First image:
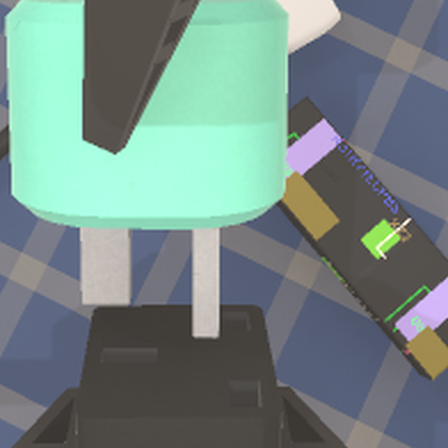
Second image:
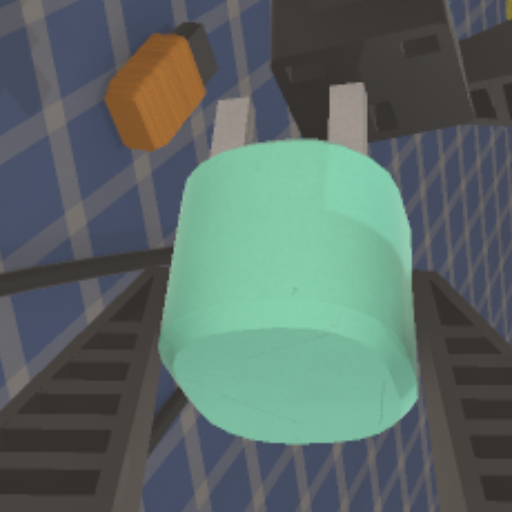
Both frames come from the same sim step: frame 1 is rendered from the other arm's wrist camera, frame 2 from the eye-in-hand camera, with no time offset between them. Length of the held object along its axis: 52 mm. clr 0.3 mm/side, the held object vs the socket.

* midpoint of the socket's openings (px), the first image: [178, 355]
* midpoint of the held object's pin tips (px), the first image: [151, 302]
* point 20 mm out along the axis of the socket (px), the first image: [177, 234]
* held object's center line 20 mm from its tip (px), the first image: [150, 189]
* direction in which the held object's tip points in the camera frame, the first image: [0.00, 0.98, 0.18]
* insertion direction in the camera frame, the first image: [0.01, 0.97, 0.24]
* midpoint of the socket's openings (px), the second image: [374, 92]
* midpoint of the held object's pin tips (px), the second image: [303, 127]
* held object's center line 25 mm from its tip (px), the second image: [297, 238]
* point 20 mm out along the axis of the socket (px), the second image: [382, 177]
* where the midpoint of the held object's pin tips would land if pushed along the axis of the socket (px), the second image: [303, 122]
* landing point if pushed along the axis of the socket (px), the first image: [151, 309]

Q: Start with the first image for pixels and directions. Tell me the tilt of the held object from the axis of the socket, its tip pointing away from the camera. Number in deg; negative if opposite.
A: -3.6

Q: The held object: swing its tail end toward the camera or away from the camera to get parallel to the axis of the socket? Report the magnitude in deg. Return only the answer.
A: toward, 3.6°

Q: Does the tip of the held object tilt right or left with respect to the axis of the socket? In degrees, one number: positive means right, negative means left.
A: -0.2

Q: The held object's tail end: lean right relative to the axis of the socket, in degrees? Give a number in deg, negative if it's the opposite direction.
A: +0.2

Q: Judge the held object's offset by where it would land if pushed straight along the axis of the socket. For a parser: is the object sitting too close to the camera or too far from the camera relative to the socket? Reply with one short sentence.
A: It is too far from the camera.

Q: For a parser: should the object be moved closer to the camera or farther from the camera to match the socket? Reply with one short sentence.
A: It should be moved closer to the camera.
